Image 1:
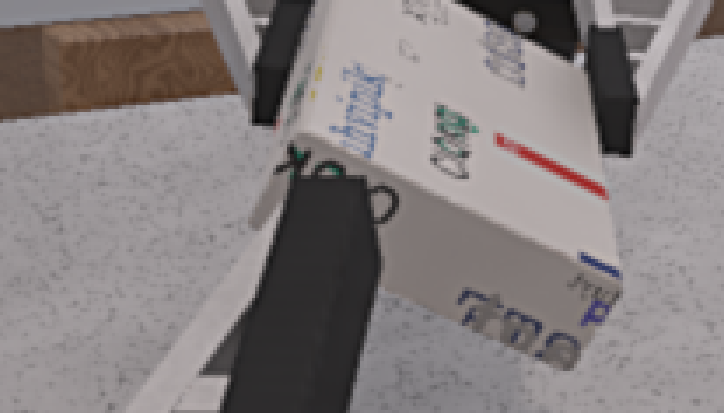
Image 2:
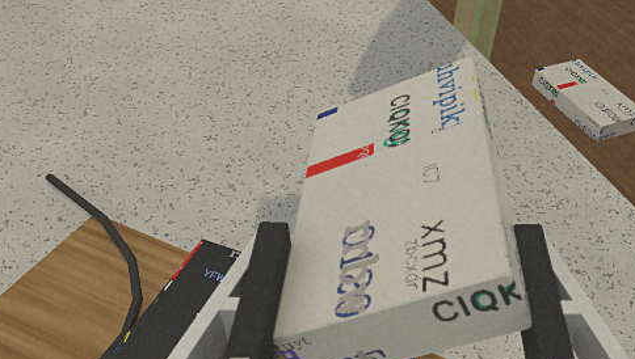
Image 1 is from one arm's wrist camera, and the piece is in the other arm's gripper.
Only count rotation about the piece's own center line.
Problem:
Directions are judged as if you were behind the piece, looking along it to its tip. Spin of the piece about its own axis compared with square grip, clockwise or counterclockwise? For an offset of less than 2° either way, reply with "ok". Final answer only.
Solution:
counterclockwise

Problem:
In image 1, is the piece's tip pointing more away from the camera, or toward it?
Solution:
toward

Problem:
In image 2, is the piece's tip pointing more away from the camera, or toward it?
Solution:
away

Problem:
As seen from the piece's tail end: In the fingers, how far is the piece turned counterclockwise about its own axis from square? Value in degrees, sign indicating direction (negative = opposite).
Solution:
23
